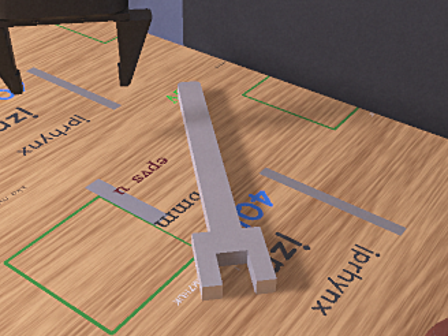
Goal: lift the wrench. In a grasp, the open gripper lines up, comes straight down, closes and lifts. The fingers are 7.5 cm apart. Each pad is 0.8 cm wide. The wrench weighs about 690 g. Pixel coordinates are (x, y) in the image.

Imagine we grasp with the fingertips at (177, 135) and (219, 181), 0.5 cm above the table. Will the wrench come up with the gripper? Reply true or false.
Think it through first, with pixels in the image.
Way in: a finger hits the wrench at (218, 180).
Answer: false
